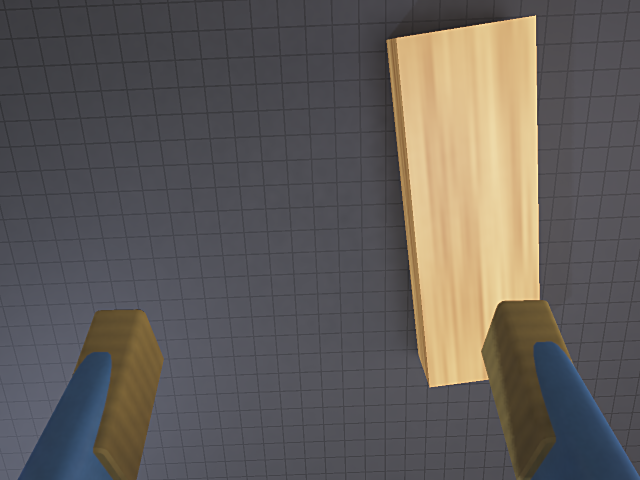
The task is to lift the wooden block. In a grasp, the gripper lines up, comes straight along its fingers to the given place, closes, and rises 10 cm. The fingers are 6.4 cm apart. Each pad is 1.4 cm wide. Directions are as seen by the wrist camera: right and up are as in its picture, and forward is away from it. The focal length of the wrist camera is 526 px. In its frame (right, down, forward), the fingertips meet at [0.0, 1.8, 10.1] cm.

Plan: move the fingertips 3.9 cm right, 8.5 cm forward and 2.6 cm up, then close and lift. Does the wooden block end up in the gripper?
No
